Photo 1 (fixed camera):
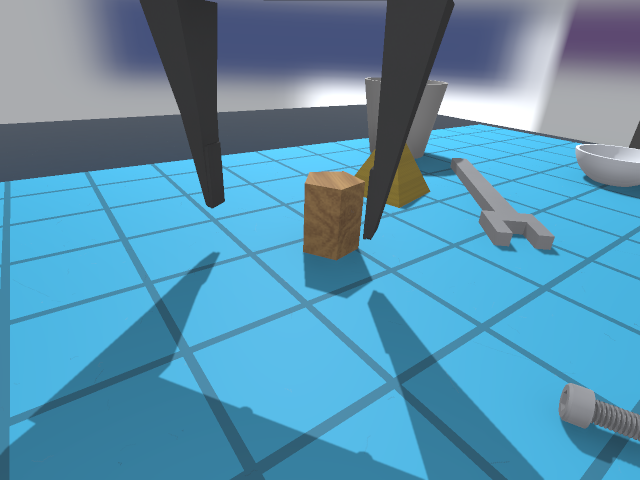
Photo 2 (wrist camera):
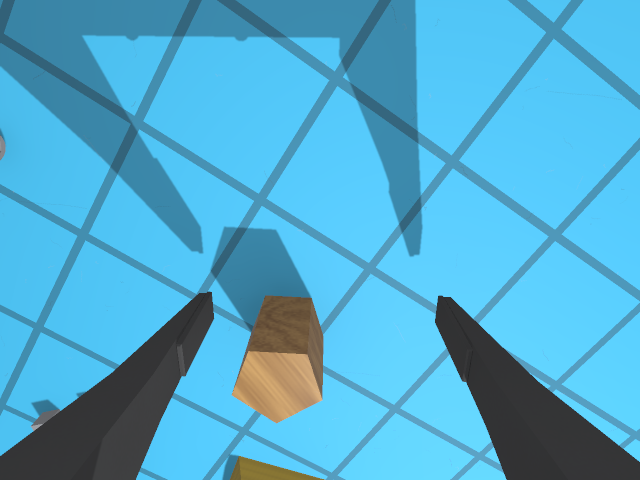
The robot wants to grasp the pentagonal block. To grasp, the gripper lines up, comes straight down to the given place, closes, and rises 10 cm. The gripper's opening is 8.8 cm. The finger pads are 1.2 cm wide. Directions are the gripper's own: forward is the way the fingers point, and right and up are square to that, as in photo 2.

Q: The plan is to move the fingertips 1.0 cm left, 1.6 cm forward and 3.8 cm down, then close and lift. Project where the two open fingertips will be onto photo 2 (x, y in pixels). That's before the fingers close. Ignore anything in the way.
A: [207, 359] and [397, 362]

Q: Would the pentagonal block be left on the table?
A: Yes
